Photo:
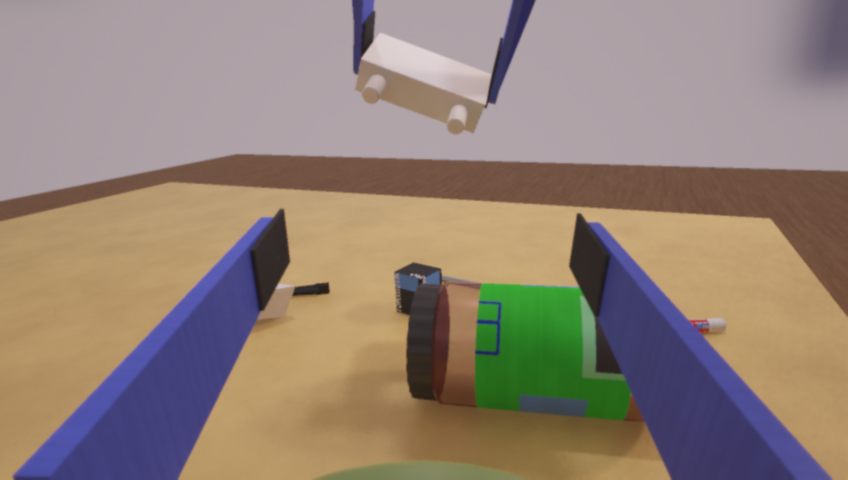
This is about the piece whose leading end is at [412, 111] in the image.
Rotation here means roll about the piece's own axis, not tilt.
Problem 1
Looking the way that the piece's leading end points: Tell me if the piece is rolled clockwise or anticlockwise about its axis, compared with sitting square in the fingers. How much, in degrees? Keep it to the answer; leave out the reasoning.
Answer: Anticlockwise, 9°
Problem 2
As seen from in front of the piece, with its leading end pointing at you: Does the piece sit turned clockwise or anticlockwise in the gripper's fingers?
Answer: Clockwise
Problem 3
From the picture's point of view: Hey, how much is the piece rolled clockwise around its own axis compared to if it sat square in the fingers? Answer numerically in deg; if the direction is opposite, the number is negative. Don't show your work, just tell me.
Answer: 9
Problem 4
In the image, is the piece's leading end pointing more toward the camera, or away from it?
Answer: Toward
